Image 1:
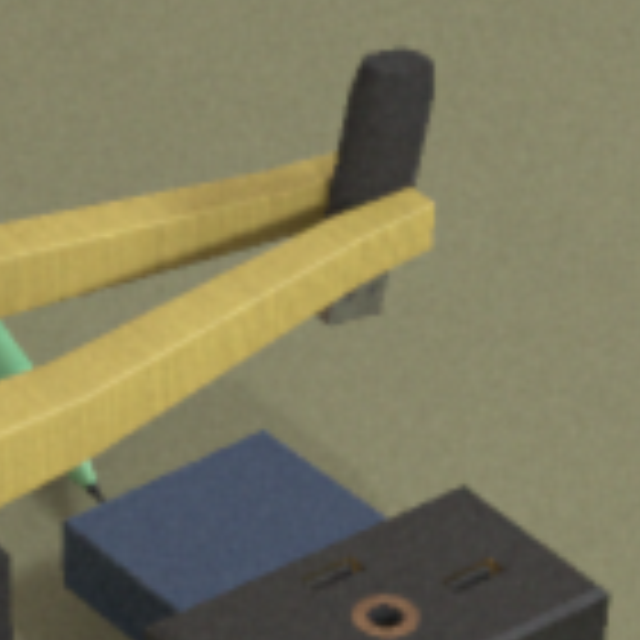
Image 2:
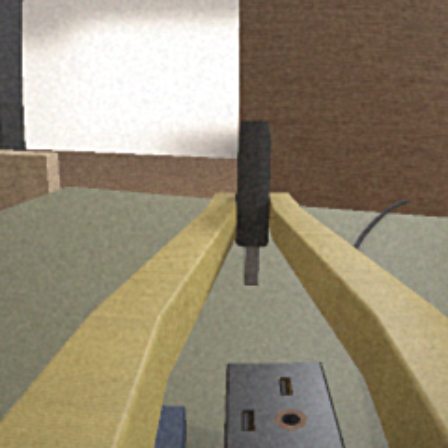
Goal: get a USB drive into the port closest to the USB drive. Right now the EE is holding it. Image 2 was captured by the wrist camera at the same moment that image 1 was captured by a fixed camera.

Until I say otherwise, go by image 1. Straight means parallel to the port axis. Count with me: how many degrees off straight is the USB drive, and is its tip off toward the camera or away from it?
4.9 degrees, toward the camera.
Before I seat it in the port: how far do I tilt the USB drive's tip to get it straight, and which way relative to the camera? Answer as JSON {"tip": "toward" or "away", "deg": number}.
{"tip": "away", "deg": 4.9}
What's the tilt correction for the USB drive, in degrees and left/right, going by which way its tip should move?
7.4° right
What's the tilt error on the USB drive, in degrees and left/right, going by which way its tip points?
7.4° left
